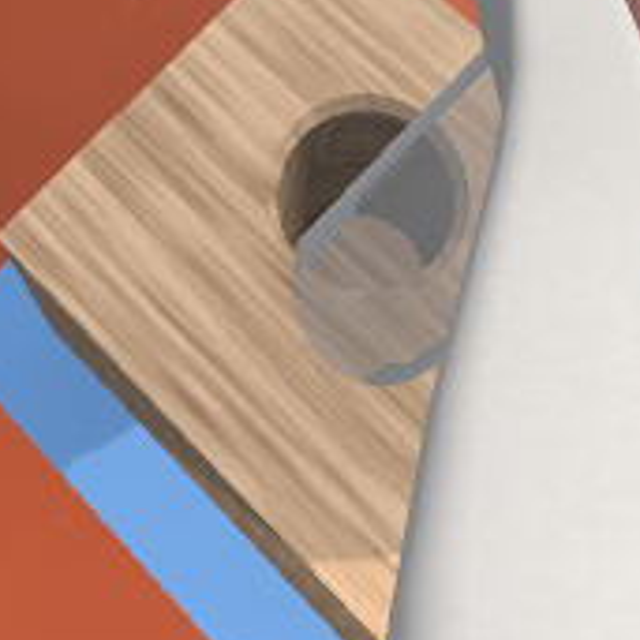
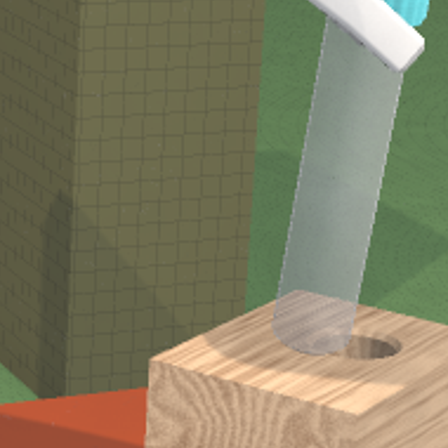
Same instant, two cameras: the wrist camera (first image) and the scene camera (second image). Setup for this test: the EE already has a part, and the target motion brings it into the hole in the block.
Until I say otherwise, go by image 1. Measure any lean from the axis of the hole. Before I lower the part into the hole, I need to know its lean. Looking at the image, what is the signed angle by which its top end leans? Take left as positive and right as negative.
-16°
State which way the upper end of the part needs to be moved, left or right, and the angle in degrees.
Left, 16 degrees
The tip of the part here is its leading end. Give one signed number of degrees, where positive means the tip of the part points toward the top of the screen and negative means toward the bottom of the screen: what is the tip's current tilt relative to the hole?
-2
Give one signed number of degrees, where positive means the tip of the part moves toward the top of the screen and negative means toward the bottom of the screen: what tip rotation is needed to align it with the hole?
2
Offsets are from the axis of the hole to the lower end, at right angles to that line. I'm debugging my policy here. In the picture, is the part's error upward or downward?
Downward
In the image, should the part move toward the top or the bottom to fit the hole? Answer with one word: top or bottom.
top
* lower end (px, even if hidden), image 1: (373,292)
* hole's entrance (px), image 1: (366,194)
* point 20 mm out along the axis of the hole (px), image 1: (374,140)
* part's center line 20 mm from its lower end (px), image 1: (433,242)
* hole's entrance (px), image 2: (354,342)
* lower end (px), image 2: (310,334)
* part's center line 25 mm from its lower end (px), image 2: (326,250)
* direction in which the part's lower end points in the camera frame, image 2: [-0.13, 0.81, 0.57]
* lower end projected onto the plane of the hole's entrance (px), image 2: (309,343)
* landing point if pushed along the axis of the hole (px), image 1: (372,298)
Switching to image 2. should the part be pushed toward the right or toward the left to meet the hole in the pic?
toward the right
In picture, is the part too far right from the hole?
No
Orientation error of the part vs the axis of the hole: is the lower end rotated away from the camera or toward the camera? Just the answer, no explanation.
away
